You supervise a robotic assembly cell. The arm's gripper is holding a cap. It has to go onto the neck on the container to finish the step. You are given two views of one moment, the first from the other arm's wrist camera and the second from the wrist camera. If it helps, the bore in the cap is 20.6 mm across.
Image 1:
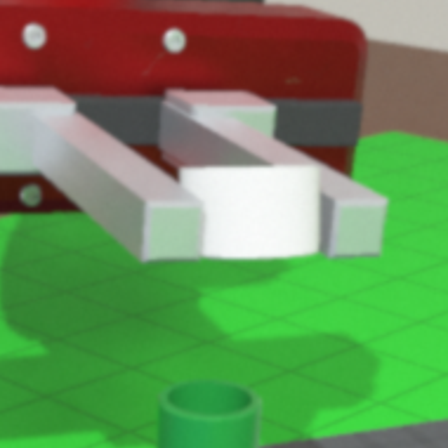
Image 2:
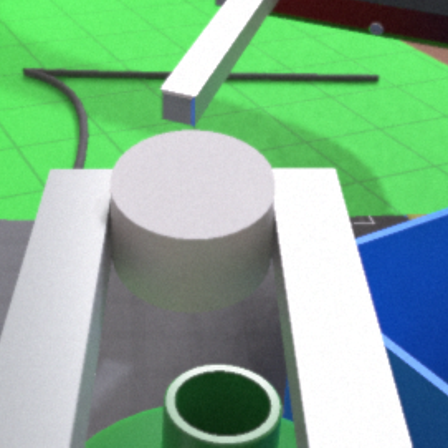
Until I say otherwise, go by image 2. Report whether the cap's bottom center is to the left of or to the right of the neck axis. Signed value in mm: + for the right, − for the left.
-6.6

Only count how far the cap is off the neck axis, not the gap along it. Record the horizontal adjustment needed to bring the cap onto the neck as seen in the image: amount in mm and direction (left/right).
6.6 mm right

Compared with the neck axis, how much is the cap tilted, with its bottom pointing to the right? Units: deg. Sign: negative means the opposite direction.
1

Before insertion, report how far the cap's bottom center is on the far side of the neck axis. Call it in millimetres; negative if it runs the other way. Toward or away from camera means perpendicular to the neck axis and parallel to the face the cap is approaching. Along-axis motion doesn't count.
0.1

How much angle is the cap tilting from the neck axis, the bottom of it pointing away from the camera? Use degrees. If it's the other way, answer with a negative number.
12
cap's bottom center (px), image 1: [249, 252]
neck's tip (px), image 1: [209, 398]
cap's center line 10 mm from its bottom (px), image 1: [249, 196]
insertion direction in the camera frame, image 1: [-0.03, 0.87, 0.49]
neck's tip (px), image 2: [222, 401]
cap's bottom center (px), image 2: [191, 253]
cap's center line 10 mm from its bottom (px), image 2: [192, 205]
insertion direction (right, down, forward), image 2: [-0.05, 0.94, 0.33]
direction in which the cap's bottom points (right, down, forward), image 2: [-0.02, 0.85, 0.52]
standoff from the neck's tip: 28.0 mm
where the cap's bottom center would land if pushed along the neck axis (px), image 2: [183, 398]
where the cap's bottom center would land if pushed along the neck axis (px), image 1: [242, 395]
